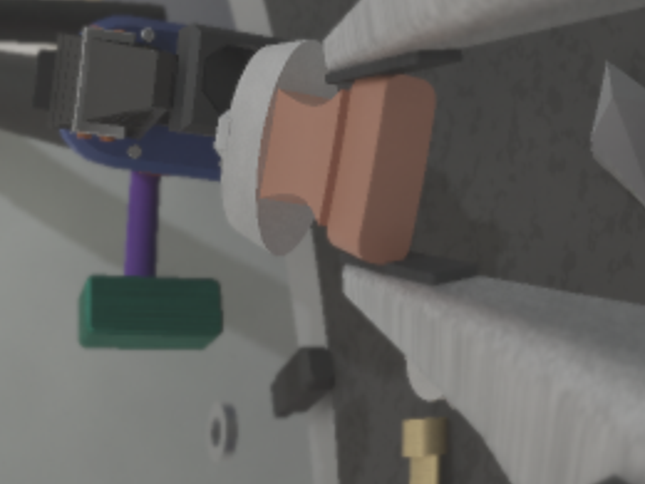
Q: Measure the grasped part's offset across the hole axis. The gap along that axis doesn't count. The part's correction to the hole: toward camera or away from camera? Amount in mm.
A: Away from camera, 10.7 mm.
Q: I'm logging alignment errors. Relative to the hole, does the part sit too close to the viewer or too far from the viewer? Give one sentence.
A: It sits too close to the viewer.
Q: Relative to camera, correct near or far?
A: Far
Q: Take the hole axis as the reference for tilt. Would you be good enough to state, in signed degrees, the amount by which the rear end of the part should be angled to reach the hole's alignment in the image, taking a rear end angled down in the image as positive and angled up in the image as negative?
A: -4°
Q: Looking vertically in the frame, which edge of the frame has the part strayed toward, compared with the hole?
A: The bottom edge
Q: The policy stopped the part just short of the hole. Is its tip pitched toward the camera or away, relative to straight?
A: Its tip is pitched away from the camera.
